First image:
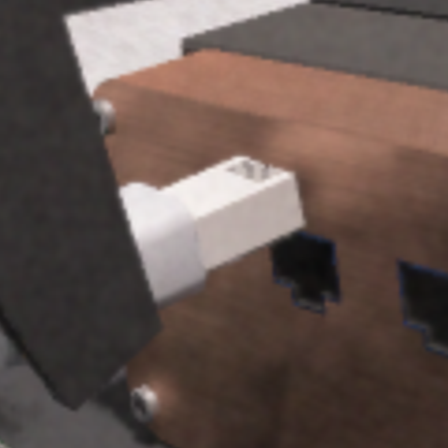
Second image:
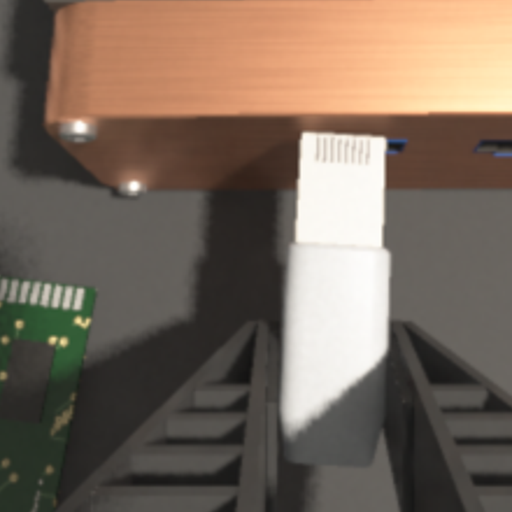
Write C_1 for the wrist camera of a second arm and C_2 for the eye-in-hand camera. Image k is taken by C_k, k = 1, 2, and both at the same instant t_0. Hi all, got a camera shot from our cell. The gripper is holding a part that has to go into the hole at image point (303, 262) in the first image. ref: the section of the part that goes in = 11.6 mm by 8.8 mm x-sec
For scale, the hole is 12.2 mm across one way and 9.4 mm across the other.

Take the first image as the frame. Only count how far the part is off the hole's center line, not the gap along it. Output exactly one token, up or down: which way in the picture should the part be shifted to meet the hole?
down
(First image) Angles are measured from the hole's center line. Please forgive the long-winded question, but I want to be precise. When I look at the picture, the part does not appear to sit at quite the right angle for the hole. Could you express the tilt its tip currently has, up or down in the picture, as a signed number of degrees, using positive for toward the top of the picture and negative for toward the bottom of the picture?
+4°
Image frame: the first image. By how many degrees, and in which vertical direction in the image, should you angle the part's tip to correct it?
4° down
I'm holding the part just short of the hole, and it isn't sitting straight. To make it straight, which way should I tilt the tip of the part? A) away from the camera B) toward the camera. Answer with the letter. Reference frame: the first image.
A
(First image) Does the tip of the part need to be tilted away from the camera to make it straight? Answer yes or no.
yes
